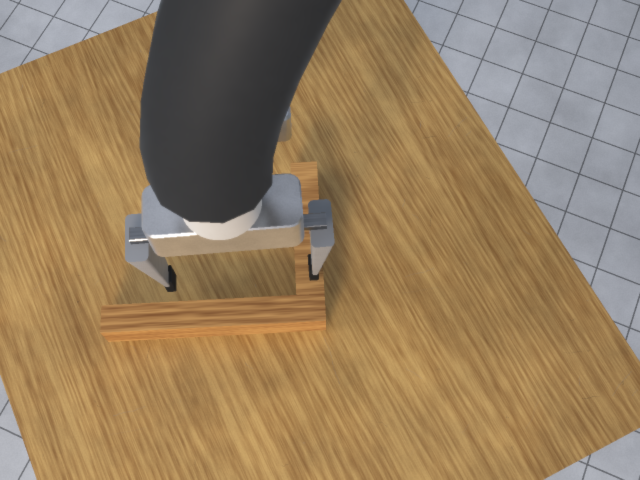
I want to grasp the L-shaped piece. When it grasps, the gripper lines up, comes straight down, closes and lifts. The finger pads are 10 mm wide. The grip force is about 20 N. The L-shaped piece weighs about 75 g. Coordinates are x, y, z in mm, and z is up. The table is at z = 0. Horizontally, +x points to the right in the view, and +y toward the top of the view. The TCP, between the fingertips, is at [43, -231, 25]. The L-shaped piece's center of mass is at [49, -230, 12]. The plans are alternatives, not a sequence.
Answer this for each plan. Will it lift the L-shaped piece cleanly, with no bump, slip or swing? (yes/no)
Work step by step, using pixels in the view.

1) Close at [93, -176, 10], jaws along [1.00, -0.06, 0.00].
Open fingertips: [251, 212] and [376, 219]
Their height above the table: 10 mm
Way in: clear.
The fingers overlap it by 14 mm from their tips.
Width at the pads: 20 mm
Once gripped, the pads press on it head-on.
Weight: about 75 g
Center of mass: [253, 282], 67 mm horizontally from the middle of where it's gripped
The pads can hold that.
Answer: yes

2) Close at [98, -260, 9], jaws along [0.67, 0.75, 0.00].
Open fingertips: [275, 372] and [363, 277]
Their height above the table: 9 mm
Way in: clear.
The fingers overlap it by 16 mm from their tips.
They meet a corner or a slope.
That's too steep for friction to hold.
Answer: no

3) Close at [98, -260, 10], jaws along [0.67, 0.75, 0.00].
Open fingertips: [276, 371] and [364, 276]
Their height above the table: 10 mm
Way in: clear.
The fingers overlap it by 14 mm from their tips.
They meet a corner or a slope.
That's too steep for friction to hold.
Answer: no

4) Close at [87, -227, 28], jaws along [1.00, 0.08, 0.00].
Open fingertips: [238, 276] and [370, 266]
Their height above the table: 28 mm
Way in: clear.
Between the pads: nothing. They close 3 mm short of it.
Answer: no

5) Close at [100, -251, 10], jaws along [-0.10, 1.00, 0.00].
Open fingertips: [317, 250] and [330, 375]
Their height above the table: 10 mm
Way in: a finger hits the L-shaped piece at [308, 236].
Answer: no
